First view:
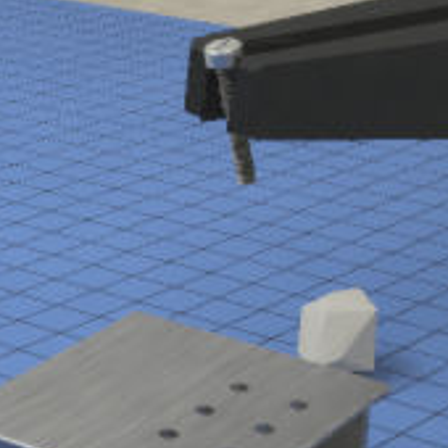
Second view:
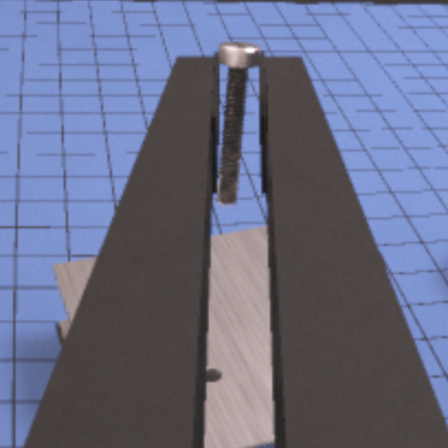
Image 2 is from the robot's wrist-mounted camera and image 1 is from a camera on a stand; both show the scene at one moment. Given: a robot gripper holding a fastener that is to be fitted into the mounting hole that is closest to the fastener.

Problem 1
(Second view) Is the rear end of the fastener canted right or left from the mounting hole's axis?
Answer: right
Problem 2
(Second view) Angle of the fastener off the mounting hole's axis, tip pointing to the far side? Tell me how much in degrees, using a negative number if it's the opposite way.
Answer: -13.8
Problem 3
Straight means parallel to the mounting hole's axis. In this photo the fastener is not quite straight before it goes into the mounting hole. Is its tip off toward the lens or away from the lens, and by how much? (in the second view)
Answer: Toward the lens, 13.8°
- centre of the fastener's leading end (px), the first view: (247, 182)
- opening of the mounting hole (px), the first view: (239, 387)
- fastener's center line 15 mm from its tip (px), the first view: (234, 114)
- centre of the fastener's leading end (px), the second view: (226, 202)
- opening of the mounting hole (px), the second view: (211, 375)
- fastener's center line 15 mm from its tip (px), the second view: (233, 124)
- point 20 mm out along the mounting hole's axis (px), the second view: (210, 302)
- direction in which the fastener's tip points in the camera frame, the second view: [-0.08, 0.99, 0.13]
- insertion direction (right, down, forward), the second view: [0.00, 0.93, 0.37]
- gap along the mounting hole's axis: 44.5 mm
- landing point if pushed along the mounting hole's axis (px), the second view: (228, 378)
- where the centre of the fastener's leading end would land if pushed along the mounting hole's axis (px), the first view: (232, 380)
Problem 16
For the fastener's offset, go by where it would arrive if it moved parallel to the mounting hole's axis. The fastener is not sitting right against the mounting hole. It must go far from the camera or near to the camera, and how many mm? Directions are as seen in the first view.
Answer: Near to the camera, by 3.2 mm.
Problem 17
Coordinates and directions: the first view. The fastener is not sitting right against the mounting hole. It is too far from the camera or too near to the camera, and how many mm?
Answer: Too far from the camera, by 3.2 mm.
